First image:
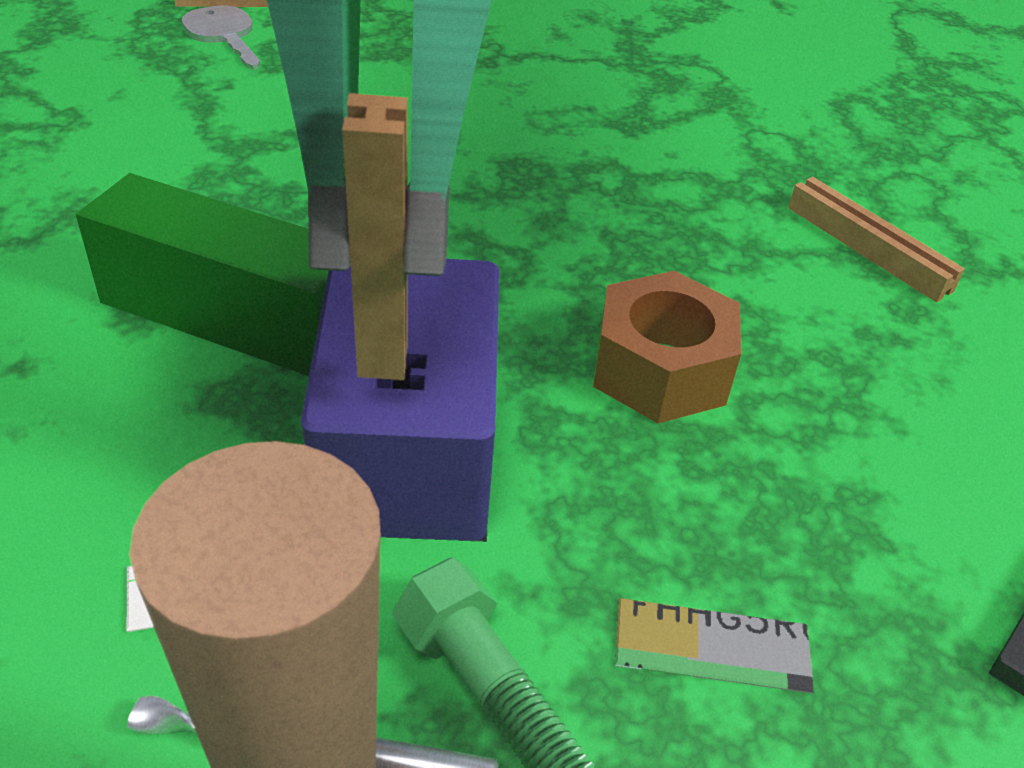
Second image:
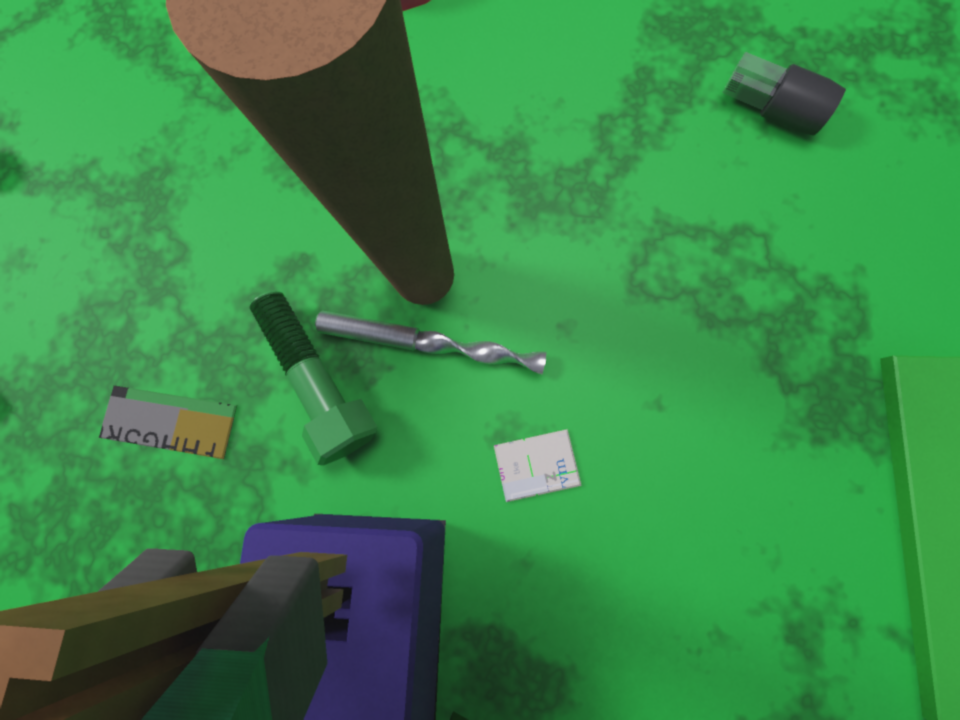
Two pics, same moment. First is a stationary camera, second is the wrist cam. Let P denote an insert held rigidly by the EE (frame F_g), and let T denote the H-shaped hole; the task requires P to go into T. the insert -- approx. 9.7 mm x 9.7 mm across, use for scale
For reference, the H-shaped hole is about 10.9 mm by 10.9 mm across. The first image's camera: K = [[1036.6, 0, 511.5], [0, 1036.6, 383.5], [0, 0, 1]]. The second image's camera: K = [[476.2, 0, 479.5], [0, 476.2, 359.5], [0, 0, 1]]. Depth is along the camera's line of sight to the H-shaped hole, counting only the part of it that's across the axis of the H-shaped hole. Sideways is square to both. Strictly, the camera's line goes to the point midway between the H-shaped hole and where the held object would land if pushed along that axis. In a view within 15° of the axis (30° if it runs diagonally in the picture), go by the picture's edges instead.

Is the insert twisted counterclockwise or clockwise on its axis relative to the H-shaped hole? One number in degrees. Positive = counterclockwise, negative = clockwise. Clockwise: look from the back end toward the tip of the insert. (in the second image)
0.0
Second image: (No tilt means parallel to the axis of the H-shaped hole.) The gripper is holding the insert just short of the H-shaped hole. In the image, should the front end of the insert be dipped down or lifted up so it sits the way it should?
up
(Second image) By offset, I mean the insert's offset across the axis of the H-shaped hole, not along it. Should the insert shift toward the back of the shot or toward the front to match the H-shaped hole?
Toward the back
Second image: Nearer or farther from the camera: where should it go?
farther
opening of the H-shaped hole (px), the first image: (400, 370)
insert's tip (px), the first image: (382, 360)
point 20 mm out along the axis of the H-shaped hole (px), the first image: (399, 307)
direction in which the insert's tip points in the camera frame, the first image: [-0.08, 0.62, 0.78]
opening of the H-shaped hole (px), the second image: (325, 612)
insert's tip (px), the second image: (320, 579)
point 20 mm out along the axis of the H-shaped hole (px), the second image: (284, 640)
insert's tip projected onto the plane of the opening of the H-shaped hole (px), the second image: (342, 568)
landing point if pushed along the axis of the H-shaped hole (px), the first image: (384, 400)
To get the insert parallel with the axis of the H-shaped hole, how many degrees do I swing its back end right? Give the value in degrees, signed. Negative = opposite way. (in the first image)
-0.7
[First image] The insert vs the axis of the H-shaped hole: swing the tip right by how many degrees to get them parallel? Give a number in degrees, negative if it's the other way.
0.7
